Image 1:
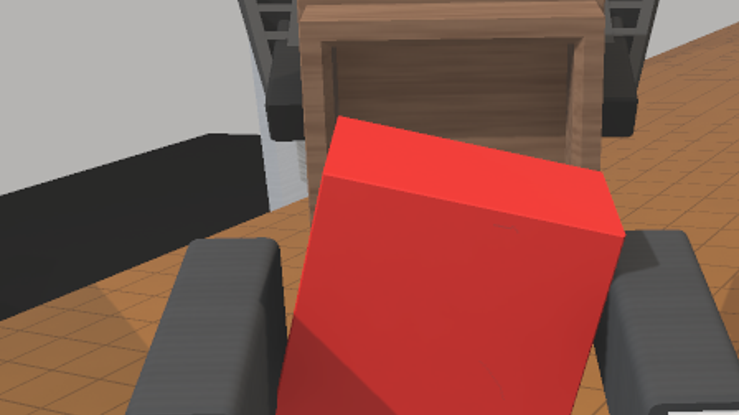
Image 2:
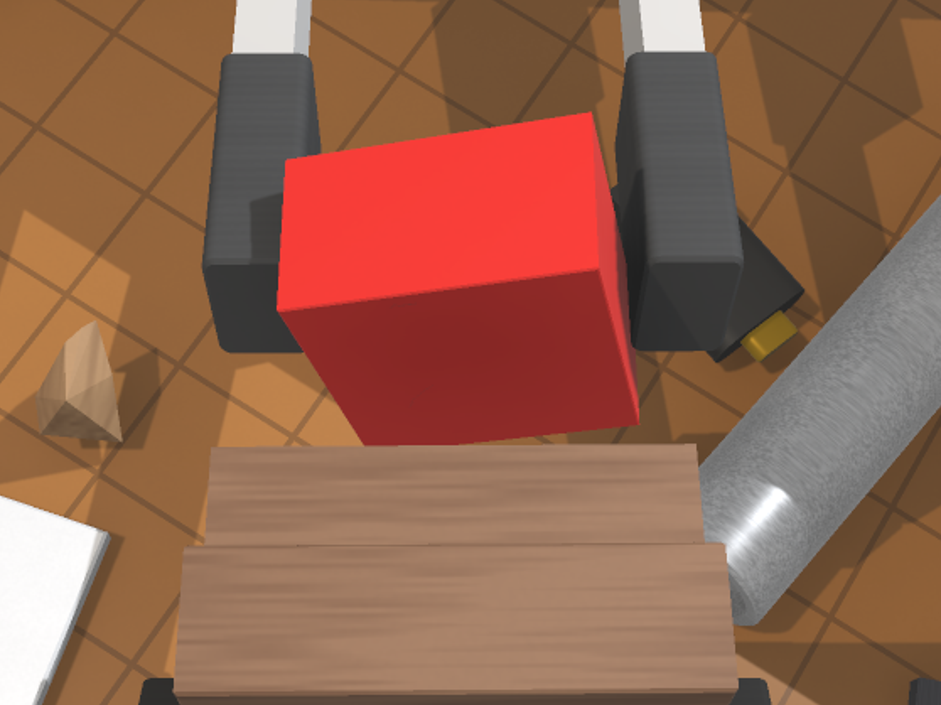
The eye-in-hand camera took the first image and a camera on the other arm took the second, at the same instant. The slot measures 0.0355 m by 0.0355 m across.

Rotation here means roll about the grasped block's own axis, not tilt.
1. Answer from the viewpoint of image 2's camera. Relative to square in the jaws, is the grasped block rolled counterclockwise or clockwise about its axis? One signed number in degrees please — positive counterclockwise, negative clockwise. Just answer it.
14
